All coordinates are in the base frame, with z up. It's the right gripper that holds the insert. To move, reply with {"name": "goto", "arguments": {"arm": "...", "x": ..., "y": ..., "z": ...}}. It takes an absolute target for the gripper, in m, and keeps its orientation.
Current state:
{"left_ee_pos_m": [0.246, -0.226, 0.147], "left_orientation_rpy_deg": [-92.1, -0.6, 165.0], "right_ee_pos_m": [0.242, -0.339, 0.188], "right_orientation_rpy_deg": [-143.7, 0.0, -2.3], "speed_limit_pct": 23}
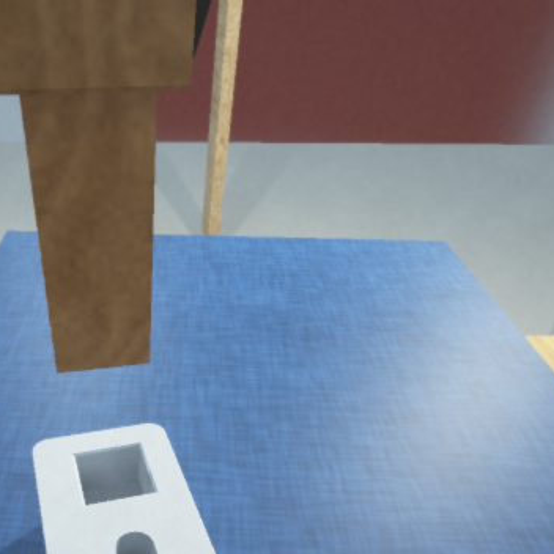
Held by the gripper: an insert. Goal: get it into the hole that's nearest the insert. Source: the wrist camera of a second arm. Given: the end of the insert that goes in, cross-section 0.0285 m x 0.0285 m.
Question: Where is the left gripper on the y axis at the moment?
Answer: -0.226

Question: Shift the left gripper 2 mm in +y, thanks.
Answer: {"name": "goto", "arguments": {"arm": "left", "x": 0.246, "y": -0.224, "z": 0.147}}
